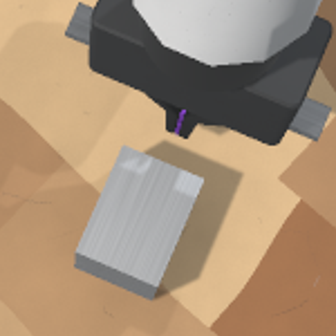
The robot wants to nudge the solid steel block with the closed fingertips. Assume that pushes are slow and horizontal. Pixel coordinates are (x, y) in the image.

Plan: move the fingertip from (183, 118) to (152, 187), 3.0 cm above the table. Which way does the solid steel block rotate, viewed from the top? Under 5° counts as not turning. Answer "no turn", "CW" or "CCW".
no turn
